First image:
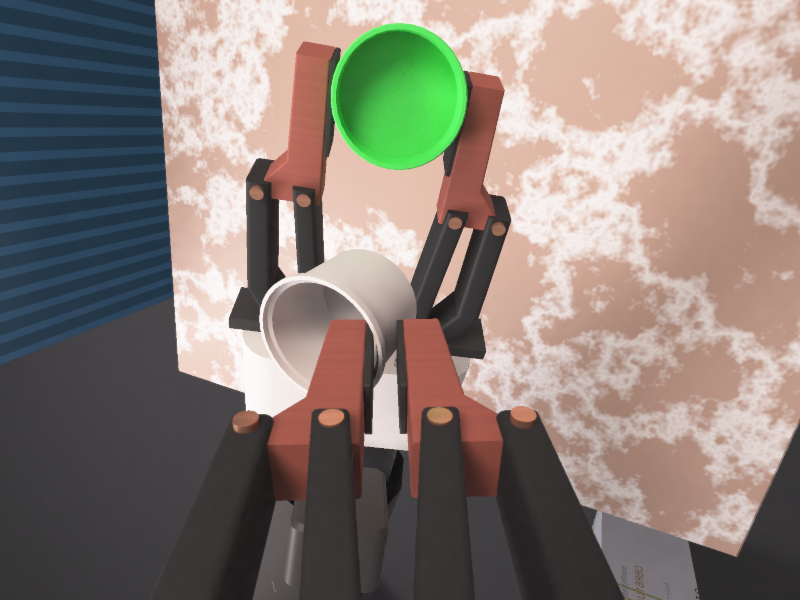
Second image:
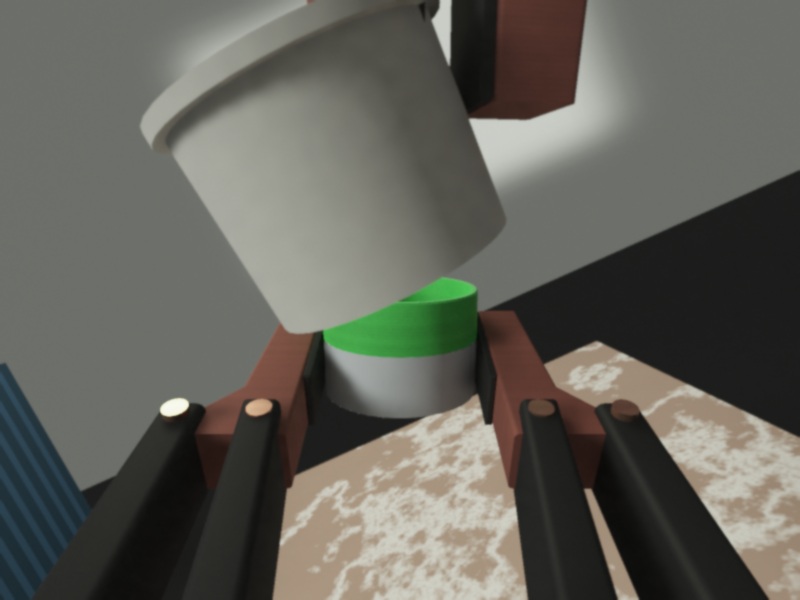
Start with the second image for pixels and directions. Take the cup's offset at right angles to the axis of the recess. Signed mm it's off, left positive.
1.3 mm

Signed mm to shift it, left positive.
-1.3 mm

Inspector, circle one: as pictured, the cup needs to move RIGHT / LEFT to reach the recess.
Right

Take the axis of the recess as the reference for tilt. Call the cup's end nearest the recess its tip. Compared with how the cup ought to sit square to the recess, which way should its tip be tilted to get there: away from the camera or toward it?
Toward it

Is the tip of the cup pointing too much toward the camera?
No

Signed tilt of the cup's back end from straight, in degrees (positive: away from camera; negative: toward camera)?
-5°

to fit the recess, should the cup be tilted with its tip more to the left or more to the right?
left

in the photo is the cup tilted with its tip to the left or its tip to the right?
right

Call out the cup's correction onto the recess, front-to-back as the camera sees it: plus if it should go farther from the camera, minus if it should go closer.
+54.3 mm

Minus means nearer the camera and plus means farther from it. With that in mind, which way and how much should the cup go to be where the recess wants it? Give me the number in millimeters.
+54.3 mm
